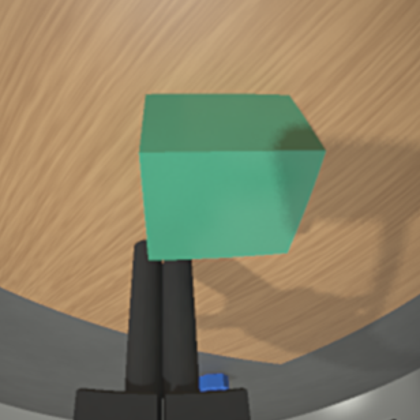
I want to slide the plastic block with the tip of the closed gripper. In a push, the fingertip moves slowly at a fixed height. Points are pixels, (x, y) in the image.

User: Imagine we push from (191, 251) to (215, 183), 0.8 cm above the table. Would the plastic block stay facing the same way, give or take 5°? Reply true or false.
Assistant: true
